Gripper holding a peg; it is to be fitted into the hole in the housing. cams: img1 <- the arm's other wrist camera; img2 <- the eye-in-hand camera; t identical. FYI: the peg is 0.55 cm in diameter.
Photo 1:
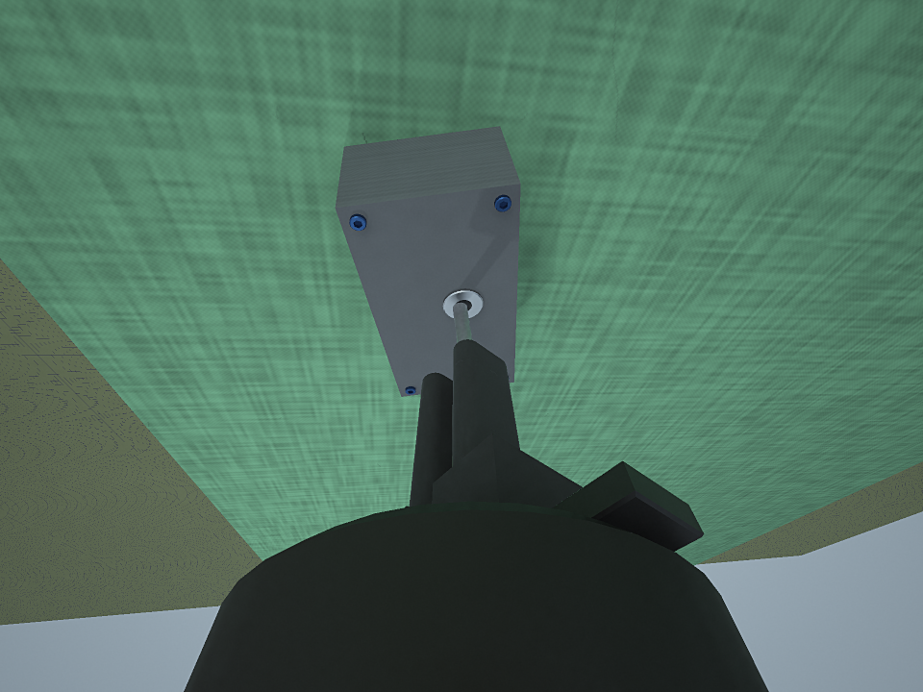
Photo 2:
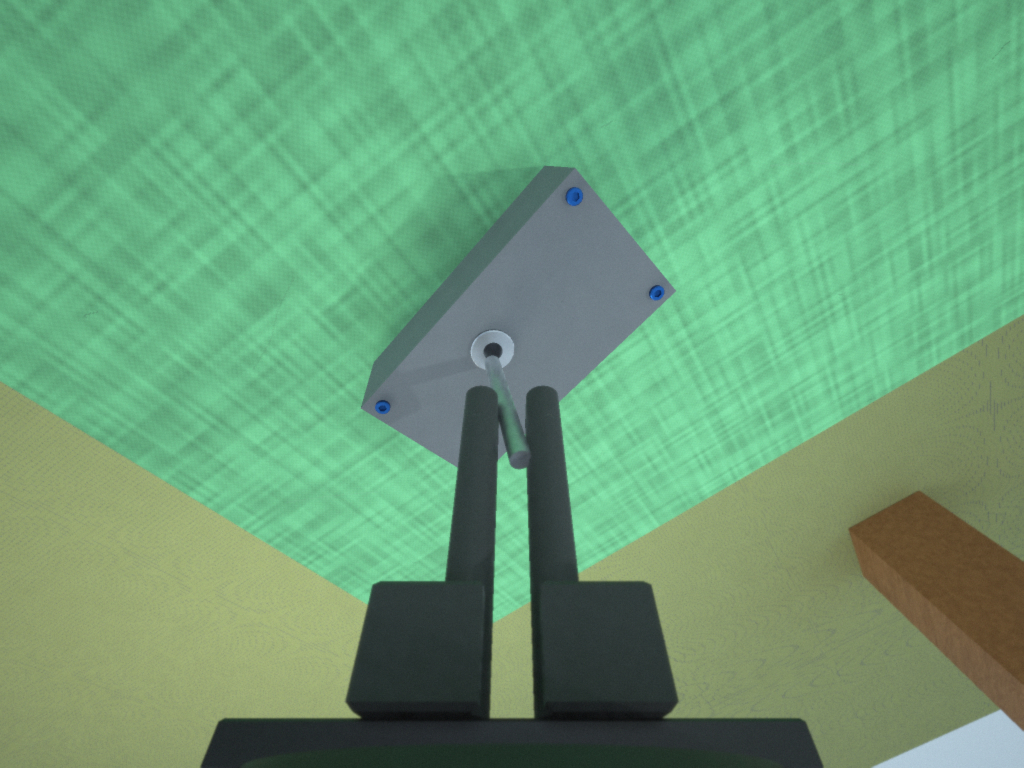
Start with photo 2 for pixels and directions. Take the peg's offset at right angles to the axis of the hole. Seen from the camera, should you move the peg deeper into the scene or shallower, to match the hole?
Shallower
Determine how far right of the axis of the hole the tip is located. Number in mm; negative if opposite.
-1.5
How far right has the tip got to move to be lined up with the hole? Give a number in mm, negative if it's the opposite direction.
1.5
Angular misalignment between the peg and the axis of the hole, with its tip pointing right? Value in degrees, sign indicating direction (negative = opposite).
0
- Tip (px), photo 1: (459, 307)
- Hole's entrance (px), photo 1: (463, 306)
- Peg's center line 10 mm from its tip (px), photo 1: (462, 327)
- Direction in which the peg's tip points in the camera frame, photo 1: [-0.10, -0.77, 0.63]
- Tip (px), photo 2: (492, 362)
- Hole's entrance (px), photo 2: (493, 351)
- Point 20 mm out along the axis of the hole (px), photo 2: (501, 377)
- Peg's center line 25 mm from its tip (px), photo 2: (502, 398)
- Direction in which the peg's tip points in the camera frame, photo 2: [-0.17, -0.47, 0.87]
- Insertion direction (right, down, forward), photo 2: [-0.17, -0.47, 0.87]
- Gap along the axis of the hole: 3.1 mm
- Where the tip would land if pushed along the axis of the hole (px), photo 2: (491, 359)
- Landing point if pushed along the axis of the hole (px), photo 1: (459, 301)
